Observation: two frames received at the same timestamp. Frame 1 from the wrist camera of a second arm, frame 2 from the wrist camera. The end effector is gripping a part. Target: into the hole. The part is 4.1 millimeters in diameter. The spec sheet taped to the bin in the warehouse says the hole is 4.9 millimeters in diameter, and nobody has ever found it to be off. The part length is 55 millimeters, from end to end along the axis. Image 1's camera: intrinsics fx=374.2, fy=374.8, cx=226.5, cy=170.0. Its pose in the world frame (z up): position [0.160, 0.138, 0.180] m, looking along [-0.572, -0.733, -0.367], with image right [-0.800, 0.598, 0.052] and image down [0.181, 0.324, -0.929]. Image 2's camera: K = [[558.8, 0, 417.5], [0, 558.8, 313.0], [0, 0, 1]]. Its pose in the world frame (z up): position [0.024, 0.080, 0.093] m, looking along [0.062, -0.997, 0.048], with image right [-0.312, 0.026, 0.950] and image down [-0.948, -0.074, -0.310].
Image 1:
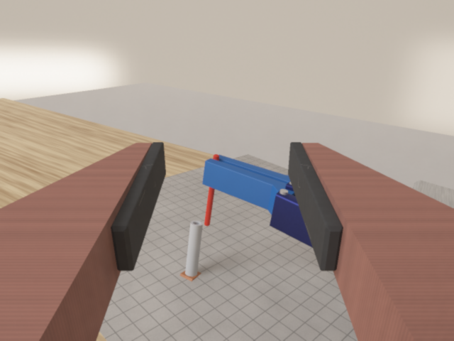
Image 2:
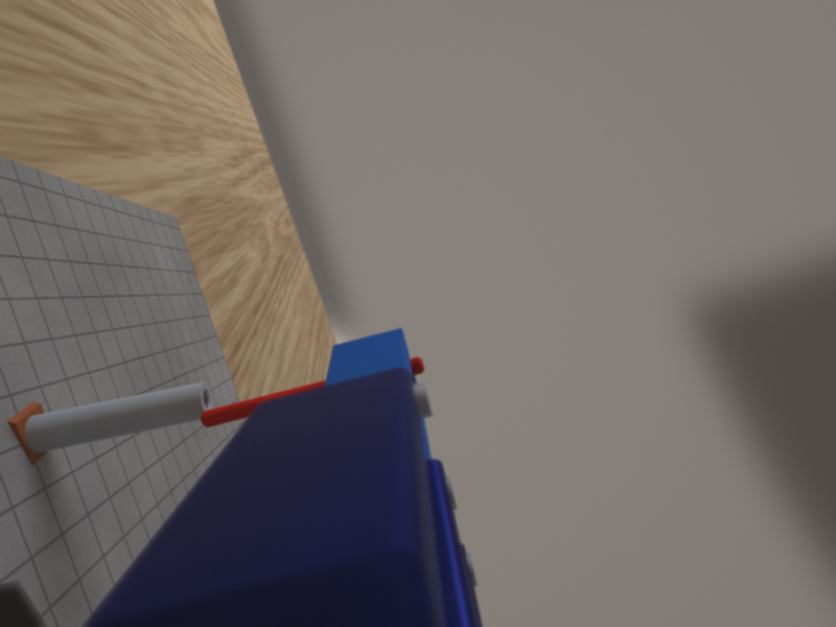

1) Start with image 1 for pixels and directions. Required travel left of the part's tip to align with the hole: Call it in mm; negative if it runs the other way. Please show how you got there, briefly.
Tip at (206, 225), hole at (196, 223)
Gap along the axis ≈ 0.3 mm
Pushed straight in, it lands at (206, 225)
Its miss has a component of 10.3 px right
Scale that way ≈ 1.37 px/mm
Offset = 10.3 / 1.37 = 7.5 mm
Final answer: 7.5
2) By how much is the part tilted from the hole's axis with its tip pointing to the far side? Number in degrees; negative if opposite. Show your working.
If it were straight, the part would be seen about 66° from end-on
It's seen about 60° from end-on
Its tail end leans 66 - 60 = 6° to the near side, so its tip points to the far side
Final answer: 6
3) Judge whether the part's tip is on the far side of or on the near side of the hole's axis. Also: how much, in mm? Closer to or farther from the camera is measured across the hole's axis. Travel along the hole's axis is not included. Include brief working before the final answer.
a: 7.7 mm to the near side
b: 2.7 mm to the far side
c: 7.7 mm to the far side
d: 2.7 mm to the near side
Image 1: tip at (206, 225), hole at (196, 223)
Image 2: tip at (203, 419), hole at (207, 399)
Let g be the gap along the axis, d the offset away from image 1's camera, and s the offset to the right in image 1
s ≈ 7.5 mm
In image 1 it looks -0.9 mm out along the axis: 0.92 g + 0.4 d - 0.01 s = -0.9
In image 2 it looks 4.5 mm across the axis (down is positive): 0.59 d + 0.81 s = 4.5
Solving: g = 0.3 mm, d = -2.7 mm
Final answer: d
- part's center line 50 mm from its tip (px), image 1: (215, 161)
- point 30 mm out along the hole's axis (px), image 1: (201, 184)
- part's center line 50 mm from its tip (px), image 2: (404, 368)
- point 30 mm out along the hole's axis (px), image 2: (324, 376)
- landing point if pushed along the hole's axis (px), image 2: (201, 420)
